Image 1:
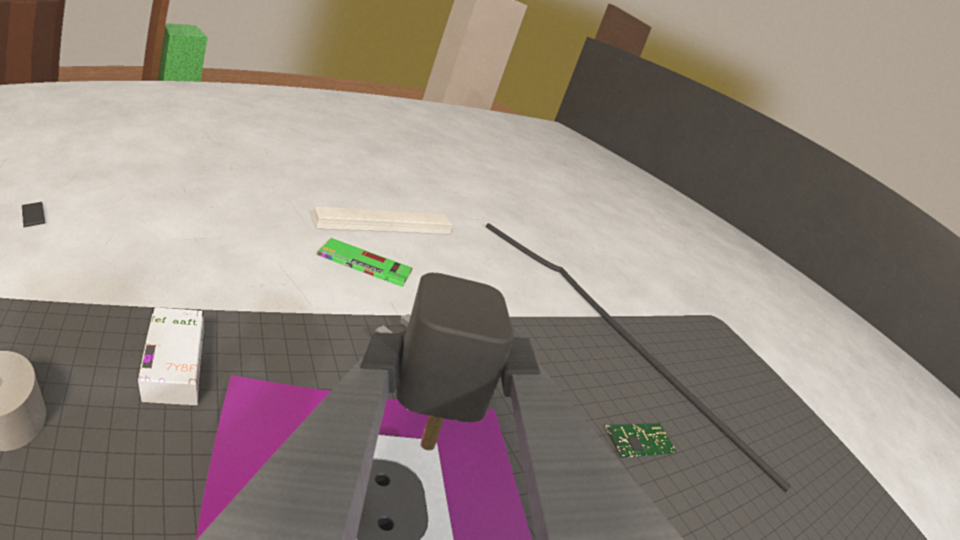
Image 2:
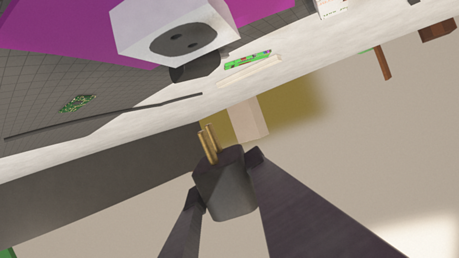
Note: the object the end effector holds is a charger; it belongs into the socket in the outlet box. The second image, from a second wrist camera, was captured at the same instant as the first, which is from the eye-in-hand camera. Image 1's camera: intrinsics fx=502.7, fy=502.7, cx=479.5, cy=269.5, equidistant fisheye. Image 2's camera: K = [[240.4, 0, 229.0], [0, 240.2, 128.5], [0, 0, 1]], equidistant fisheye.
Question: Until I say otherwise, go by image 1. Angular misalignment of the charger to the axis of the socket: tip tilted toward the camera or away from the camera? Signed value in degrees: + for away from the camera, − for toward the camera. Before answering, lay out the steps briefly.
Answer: Tip at (427, 425)
30 mm back along its center line: (452, 343)
If it were straight, that would be at (456, 352)
The difference has a component of 8.3 px away from the camera
At about 2.24 px/mm, that's 8.3 / 2.24 = 3.7 mm
Its back end leans asin(3.7 / 30) = 7° that way, so its tip points toward the camera
Answer: -7

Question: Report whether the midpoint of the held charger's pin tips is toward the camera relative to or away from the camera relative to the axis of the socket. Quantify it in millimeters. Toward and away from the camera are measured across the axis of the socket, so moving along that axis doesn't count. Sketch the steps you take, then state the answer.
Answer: Image 1: tip at (427, 425), socket at (384, 501)
Image 2: tip at (204, 127), socket at (185, 41)
Let g be the gap along the axis, d the offset away from image 1's camera, and s the offset to the right in image 1
s ≈ 4.5 mm
In image 1 it looks 26.0 mm out along the axis: 0.56 g + 0.83 d - 0.02 s = 26.0
In image 2 it looks 41.4 mm out along the axis: 0.92 g + 0.38 d - 0.01 s = 41.4
Solving: g = 44.5 mm, d = 1.4 mm
Answer: away, 1.4 mm

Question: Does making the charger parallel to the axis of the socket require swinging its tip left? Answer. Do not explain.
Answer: yes

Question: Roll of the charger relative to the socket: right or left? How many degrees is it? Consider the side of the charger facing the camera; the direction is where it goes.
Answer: left, 9°
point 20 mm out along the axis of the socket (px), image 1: (395, 470)
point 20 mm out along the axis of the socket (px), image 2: (197, 77)
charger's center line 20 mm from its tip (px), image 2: (220, 164)
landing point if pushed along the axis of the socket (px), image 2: (177, 45)
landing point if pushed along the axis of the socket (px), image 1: (397, 501)

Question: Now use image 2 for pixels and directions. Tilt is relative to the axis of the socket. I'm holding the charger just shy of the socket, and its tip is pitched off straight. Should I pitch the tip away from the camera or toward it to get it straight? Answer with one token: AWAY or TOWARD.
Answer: AWAY

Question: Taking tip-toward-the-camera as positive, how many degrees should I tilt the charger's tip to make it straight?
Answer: -7 degrees
